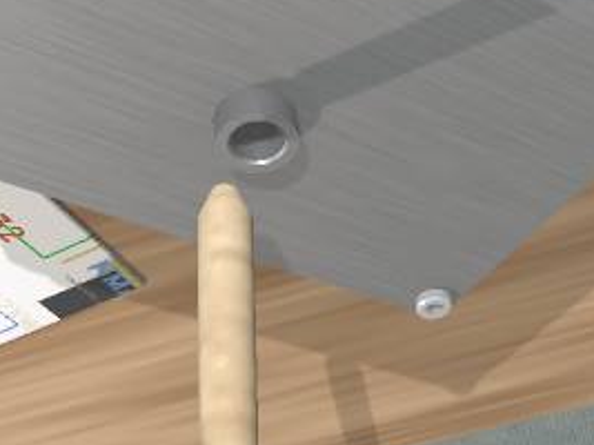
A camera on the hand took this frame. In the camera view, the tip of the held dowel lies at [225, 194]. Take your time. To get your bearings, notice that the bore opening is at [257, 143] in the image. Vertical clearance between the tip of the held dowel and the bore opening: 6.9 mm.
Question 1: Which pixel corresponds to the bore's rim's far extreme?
[259, 162]
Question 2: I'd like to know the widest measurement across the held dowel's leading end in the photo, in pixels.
30 px
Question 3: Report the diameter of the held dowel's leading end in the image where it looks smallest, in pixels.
21 px
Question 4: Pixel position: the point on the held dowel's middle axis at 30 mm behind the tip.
[228, 410]
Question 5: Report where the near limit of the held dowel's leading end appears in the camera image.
[224, 183]
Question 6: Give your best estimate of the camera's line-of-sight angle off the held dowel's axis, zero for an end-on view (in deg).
48°
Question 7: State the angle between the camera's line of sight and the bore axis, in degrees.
48°
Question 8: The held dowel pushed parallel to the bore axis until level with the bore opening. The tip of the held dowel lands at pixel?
[221, 148]
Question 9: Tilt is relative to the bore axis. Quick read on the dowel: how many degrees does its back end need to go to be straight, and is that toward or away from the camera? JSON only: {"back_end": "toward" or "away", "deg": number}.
{"back_end": "away", "deg": 2}
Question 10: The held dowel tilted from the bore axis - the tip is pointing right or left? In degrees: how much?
right, 4°
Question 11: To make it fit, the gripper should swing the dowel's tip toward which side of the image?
Left
